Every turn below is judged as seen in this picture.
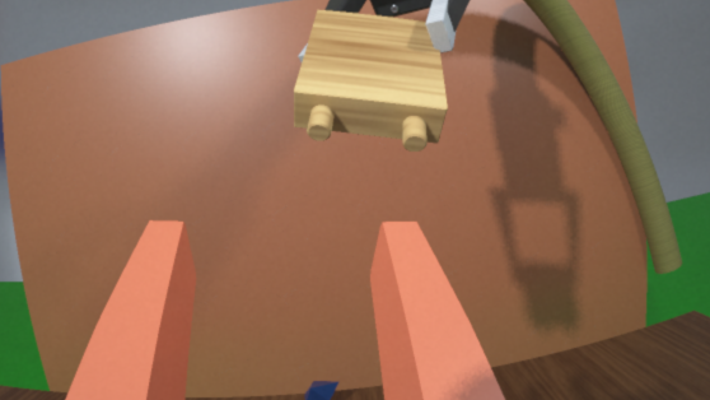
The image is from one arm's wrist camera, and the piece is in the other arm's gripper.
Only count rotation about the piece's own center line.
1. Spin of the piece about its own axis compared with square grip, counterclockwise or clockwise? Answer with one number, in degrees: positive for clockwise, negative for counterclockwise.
28.2

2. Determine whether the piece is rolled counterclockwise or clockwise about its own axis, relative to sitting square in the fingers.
Clockwise

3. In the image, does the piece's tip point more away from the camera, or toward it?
Toward
